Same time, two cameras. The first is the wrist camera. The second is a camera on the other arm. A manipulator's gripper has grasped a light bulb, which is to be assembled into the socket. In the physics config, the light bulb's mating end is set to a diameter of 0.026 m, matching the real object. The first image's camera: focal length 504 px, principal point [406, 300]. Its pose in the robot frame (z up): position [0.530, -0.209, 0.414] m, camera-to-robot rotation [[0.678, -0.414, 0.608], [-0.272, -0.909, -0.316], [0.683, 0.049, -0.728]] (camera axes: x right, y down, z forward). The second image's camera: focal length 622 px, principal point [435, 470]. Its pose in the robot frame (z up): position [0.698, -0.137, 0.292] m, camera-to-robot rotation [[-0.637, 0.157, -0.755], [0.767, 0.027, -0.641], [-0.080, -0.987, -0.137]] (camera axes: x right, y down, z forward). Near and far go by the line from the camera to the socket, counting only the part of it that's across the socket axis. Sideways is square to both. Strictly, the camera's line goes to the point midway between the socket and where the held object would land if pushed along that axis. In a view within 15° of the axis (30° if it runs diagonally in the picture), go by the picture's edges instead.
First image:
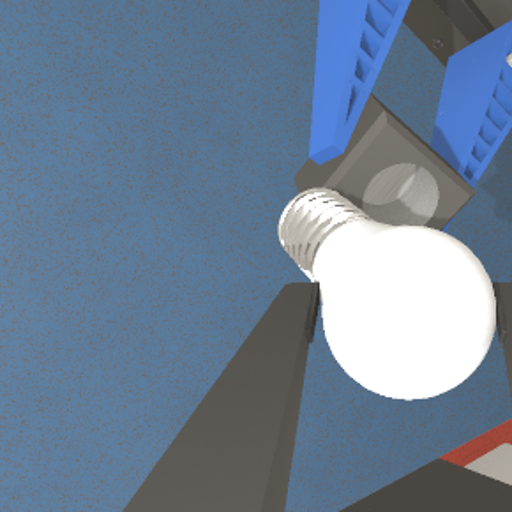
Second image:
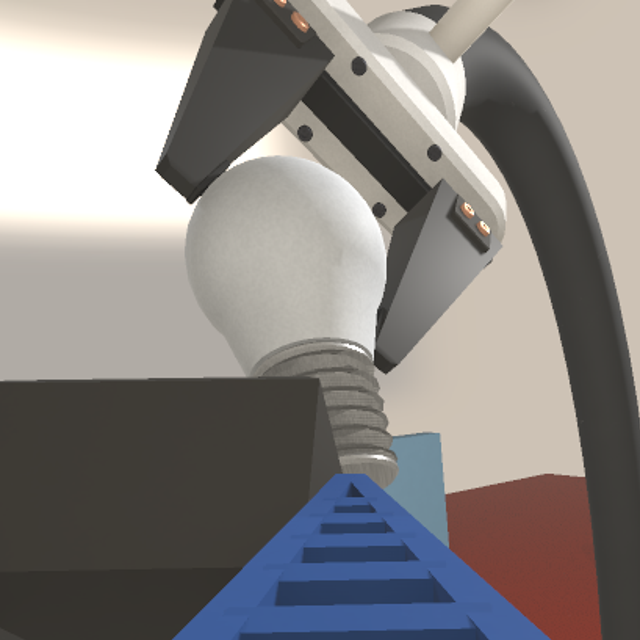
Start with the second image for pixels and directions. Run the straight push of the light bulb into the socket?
Not yet. Tilt the light bulb's rear end 16° to the right and 7° further from the camera, pivoting on its leading end. Shift the light bulb 26.3 mm to the left and 15.7 mm nearer to the camera. Then slide it straight in.
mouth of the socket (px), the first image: [401, 201]
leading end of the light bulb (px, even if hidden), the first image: [313, 223]
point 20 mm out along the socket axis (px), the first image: [419, 229]
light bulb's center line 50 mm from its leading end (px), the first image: [400, 304]
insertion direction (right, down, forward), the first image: [-0.29, -0.58, 0.76]
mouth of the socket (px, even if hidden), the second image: [190, 442]
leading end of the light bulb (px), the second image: [338, 487]
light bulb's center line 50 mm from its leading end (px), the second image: [292, 278]
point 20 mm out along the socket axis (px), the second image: [210, 348]
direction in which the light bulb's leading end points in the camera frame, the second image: [0.25, 0.92, -0.31]
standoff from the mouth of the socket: 3.7 mm
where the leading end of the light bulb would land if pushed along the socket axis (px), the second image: [337, 504]
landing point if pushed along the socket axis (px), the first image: [312, 218]
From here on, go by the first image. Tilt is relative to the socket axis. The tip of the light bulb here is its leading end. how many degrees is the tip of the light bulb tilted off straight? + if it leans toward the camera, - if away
+7°
